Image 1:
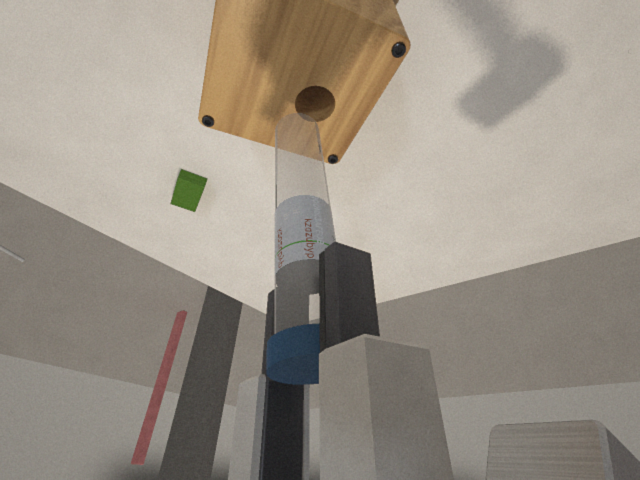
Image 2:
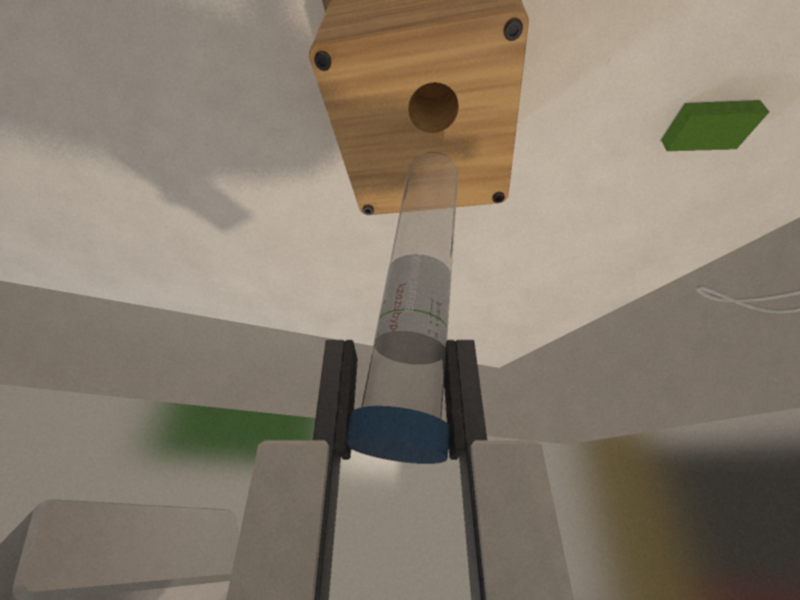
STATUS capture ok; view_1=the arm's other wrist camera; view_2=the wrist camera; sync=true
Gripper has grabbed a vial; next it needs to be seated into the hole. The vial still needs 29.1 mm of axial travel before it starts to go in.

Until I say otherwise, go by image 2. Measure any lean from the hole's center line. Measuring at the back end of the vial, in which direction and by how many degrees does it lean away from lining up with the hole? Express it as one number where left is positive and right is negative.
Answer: +5°
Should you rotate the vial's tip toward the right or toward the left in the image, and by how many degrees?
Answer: Toward the left, 5°
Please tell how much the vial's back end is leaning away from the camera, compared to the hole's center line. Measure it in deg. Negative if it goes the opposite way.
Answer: -1
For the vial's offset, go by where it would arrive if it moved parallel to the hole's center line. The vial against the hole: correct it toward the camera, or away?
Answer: toward the camera
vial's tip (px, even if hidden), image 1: [297, 132]
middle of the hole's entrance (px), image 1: [315, 104]
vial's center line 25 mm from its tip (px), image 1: [299, 166]
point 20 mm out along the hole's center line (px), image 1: [316, 128]
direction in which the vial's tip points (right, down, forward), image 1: [-0.07, -0.76, 0.64]
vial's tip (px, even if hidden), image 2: [433, 173]
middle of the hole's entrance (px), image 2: [433, 109]
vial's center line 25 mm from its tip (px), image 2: [427, 215]
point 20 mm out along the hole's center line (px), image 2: [433, 135]
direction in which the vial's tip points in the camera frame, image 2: [0.14, -0.82, 0.55]
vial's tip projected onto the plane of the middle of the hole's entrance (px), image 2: [432, 132]
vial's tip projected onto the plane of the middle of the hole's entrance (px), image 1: [297, 96]
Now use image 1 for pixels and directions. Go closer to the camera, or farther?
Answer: Farther.
